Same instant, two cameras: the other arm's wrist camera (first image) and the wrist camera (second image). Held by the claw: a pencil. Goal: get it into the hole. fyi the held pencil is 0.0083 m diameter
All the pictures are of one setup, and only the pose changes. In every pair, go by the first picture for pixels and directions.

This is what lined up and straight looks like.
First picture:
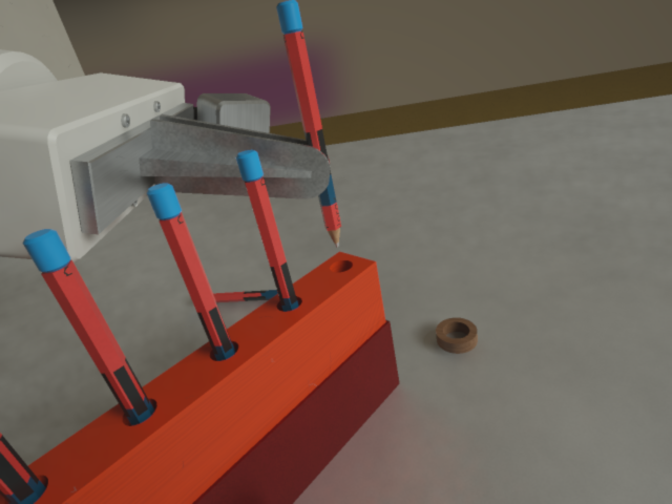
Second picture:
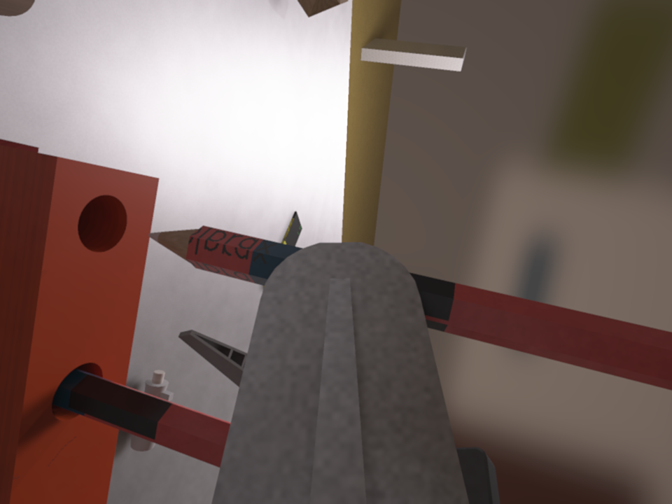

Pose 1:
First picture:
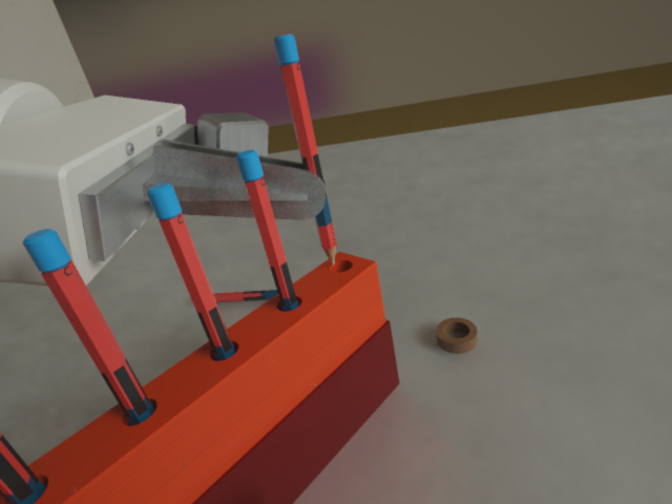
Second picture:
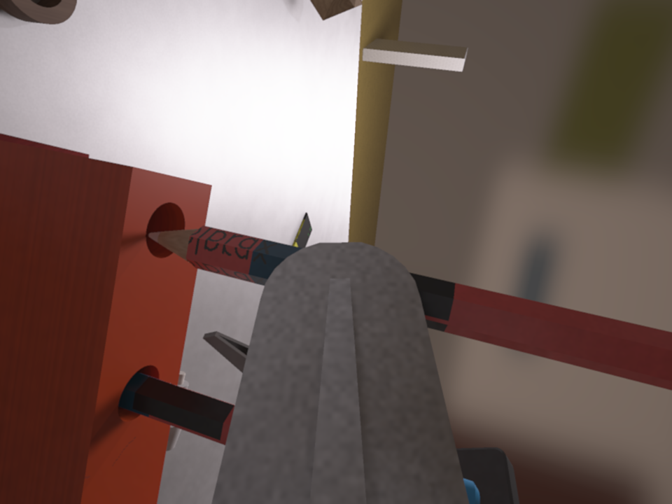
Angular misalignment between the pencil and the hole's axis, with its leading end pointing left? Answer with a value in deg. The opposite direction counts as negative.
0
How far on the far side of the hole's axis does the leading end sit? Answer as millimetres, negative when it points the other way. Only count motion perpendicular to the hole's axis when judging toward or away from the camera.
3.0
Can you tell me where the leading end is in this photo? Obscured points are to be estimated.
(333, 264)
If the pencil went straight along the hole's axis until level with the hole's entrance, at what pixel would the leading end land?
(333, 264)

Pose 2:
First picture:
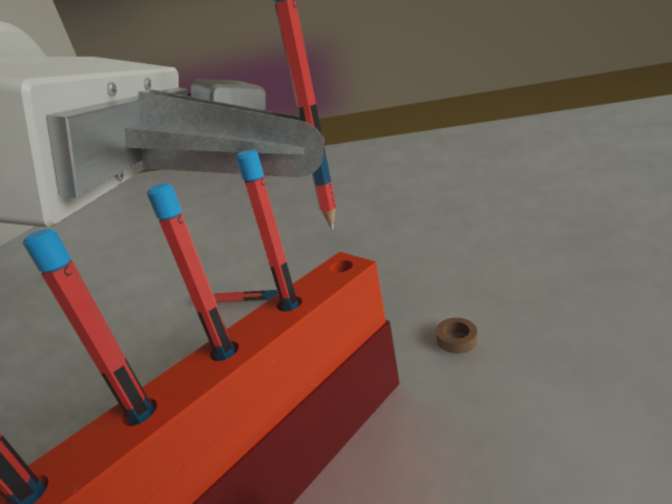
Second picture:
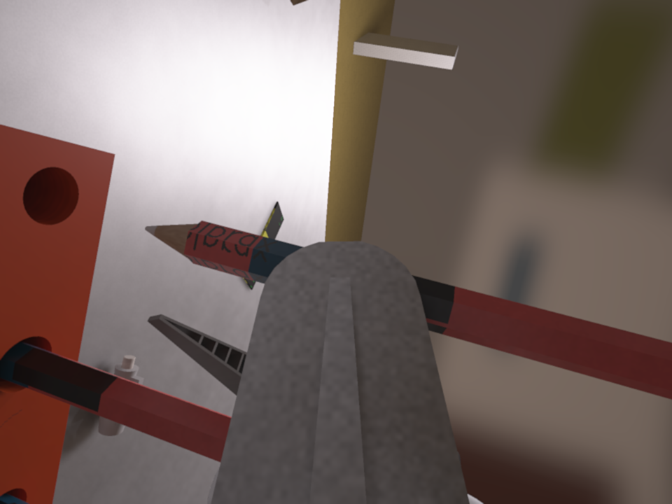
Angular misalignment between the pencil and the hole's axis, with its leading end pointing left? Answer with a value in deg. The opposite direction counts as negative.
0
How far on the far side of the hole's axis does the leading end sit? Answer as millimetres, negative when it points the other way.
-1.3
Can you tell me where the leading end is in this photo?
(332, 229)
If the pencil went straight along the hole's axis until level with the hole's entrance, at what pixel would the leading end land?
(340, 267)

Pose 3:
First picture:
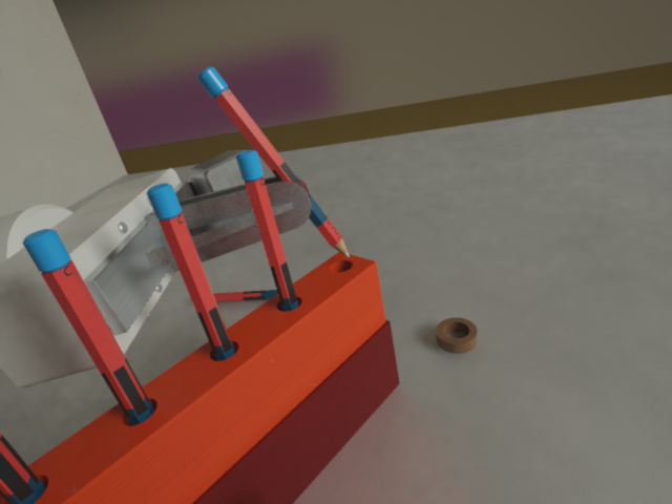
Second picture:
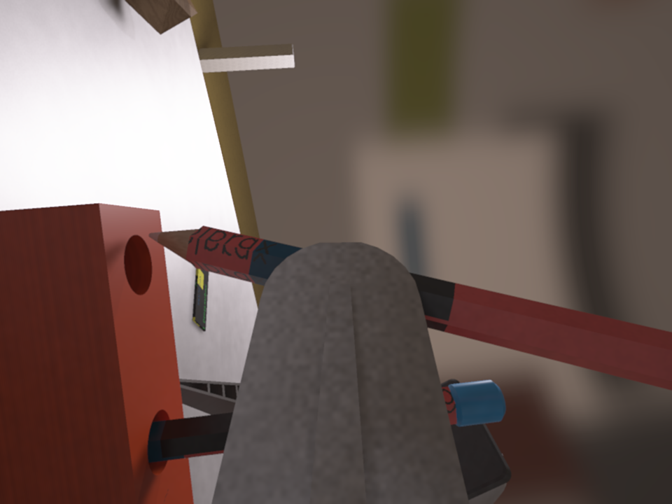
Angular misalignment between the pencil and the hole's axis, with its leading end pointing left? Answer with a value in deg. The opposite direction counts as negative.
-24
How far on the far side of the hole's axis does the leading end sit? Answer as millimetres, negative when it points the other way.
3.4
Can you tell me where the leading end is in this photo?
(348, 256)
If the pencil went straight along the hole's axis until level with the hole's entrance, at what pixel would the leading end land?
(349, 261)

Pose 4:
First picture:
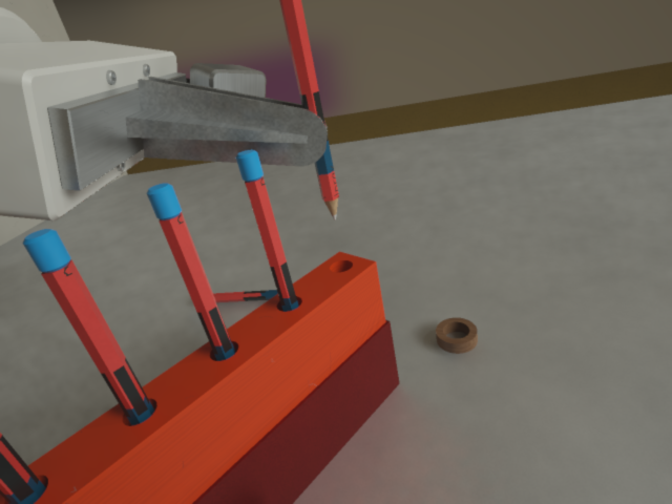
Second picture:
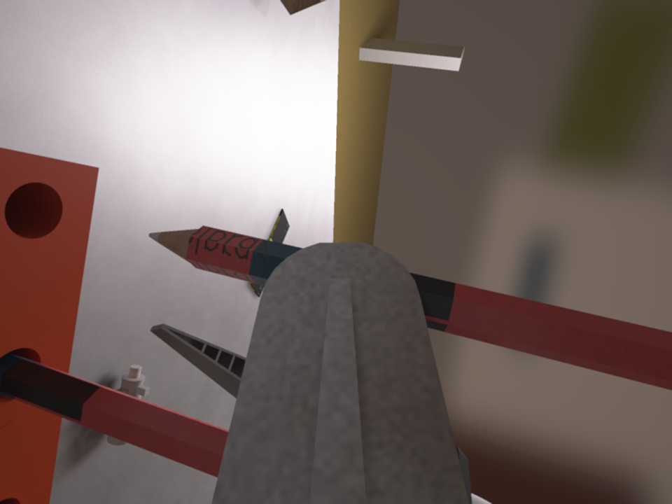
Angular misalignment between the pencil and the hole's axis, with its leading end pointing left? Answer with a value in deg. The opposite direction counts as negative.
0
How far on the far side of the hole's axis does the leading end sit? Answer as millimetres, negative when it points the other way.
-1.1
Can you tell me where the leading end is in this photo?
(335, 219)
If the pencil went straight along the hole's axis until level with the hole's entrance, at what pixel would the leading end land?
(344, 266)
